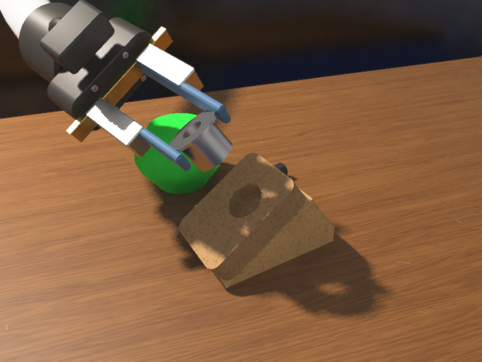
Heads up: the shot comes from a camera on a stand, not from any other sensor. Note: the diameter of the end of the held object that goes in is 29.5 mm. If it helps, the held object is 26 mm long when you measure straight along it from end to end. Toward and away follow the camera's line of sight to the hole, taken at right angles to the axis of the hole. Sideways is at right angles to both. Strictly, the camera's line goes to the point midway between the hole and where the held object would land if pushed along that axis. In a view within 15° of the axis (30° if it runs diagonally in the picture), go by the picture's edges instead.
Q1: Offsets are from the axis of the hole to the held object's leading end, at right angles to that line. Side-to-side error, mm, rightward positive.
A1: 7.1 mm
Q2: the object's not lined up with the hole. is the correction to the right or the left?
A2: to the left
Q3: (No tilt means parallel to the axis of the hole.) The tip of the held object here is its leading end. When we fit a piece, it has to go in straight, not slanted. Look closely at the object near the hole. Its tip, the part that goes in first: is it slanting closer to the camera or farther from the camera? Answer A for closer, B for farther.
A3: A
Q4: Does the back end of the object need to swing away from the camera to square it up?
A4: No
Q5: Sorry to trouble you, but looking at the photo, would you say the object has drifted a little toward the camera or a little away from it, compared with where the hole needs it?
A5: away
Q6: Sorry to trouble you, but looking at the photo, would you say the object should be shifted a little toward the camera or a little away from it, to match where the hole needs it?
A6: toward
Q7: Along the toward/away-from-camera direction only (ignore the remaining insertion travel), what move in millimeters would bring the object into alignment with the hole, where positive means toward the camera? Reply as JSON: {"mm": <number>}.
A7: {"mm": 2.1}
